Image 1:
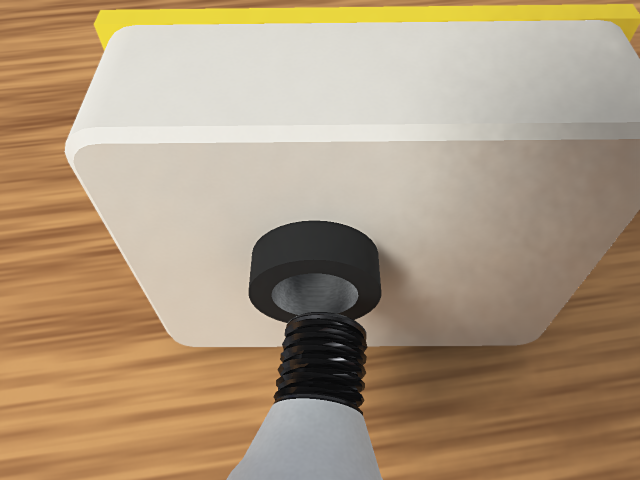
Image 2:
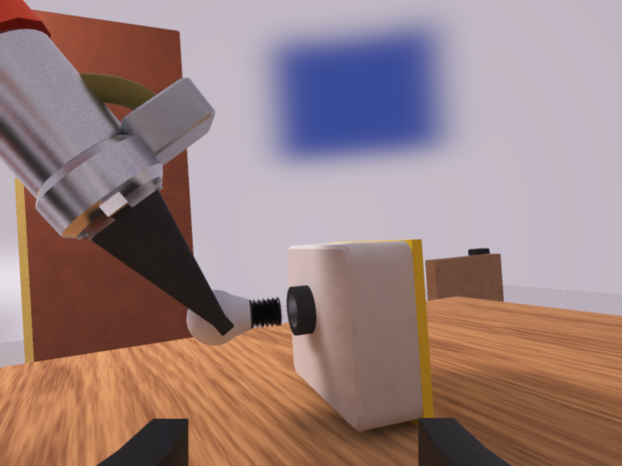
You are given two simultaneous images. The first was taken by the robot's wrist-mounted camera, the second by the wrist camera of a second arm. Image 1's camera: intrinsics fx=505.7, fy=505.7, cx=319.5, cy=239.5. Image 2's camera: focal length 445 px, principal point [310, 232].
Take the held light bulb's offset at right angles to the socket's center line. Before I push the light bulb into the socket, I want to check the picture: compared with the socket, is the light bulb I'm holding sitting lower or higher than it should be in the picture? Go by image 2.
higher
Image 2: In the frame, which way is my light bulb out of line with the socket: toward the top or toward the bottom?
top
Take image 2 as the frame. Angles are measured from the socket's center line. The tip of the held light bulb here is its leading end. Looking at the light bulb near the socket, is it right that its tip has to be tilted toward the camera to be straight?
No
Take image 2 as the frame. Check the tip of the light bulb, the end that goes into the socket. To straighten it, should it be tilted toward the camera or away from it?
Away from it
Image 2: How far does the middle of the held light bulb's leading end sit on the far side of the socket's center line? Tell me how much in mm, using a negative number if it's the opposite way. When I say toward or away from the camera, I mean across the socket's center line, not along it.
-2.5
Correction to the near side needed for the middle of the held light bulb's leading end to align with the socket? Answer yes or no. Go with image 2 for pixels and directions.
No
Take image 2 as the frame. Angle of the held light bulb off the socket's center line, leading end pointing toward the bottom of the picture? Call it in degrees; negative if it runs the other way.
1.3
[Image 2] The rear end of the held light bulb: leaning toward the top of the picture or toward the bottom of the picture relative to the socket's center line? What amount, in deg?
Up, 1.3°
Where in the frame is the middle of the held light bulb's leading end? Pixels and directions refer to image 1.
[326, 330]
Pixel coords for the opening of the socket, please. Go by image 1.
[315, 296]
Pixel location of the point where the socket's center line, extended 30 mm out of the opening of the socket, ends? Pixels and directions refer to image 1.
[314, 443]
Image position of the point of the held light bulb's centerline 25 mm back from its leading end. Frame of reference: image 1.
[312, 461]
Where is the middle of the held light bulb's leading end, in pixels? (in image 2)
[279, 311]
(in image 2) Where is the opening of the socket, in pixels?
[292, 311]
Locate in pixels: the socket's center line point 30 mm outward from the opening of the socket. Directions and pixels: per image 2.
[241, 317]
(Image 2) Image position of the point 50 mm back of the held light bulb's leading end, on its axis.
[188, 319]
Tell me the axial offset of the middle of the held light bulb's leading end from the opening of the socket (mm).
8.4 mm
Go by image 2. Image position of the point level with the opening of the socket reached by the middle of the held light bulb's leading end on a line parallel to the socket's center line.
[293, 309]
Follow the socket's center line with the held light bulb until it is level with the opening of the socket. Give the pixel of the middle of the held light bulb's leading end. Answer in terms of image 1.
[326, 294]
